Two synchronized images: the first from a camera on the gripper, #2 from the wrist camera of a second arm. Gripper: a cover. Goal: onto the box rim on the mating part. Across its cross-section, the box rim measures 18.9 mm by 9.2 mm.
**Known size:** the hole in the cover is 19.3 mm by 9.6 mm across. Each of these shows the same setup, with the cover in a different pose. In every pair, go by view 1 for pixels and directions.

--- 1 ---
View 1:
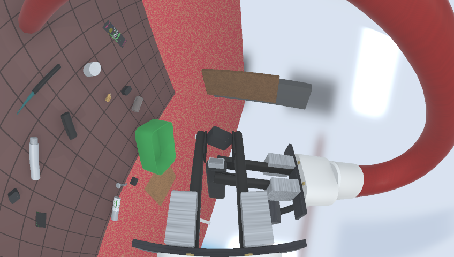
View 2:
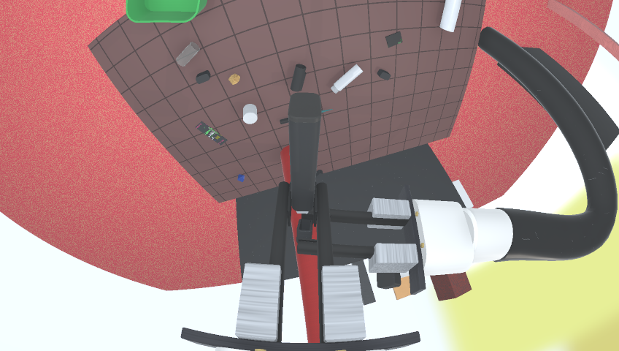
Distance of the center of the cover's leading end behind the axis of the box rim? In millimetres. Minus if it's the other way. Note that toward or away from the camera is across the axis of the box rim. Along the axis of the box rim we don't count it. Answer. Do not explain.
-2.9
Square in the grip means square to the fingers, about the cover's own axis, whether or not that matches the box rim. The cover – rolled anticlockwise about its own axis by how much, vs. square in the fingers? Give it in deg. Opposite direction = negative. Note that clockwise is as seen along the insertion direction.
-1
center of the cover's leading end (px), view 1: (215, 142)
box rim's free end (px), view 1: (216, 161)

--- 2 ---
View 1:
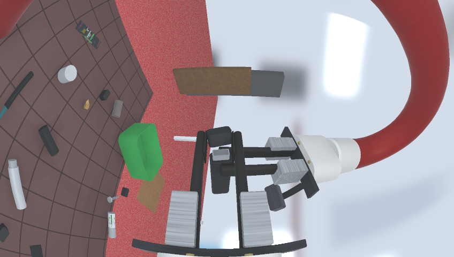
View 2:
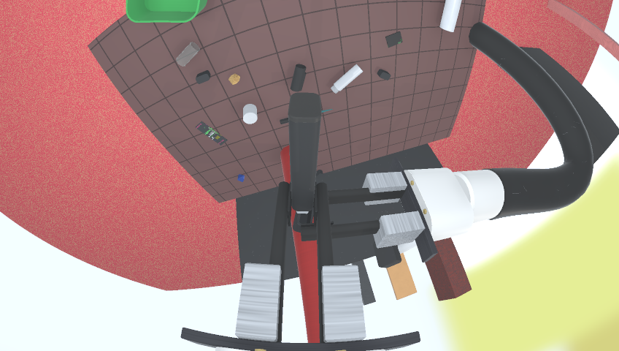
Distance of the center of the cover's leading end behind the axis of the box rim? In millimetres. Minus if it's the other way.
-3.4
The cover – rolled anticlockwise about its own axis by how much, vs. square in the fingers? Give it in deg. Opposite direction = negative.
+13
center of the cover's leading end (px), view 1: (220, 142)
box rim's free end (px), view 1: (220, 152)
